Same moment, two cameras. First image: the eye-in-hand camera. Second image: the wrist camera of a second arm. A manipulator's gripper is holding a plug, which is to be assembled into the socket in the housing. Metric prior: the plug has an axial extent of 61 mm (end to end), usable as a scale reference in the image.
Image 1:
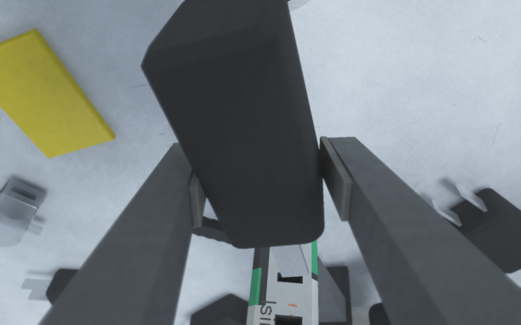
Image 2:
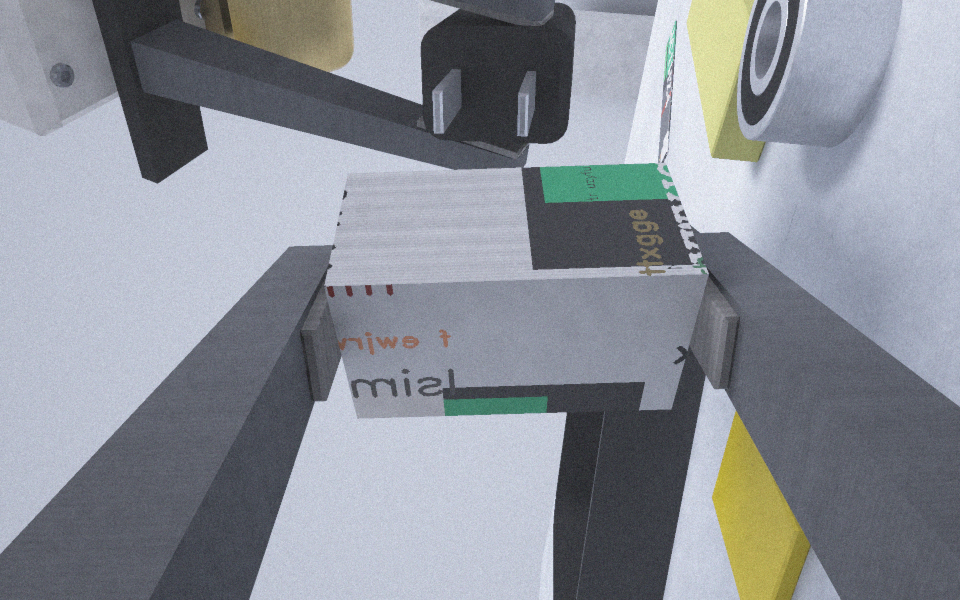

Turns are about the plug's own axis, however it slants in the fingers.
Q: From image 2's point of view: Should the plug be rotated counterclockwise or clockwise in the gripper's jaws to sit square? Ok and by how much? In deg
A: Clockwise, 8 degrees
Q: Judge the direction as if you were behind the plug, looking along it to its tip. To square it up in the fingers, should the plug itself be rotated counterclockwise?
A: Yes
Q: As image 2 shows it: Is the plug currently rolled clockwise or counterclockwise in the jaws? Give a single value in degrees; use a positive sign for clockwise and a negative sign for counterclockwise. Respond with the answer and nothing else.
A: -8
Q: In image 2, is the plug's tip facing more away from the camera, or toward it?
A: Toward
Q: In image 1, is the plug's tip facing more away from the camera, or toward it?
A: Away
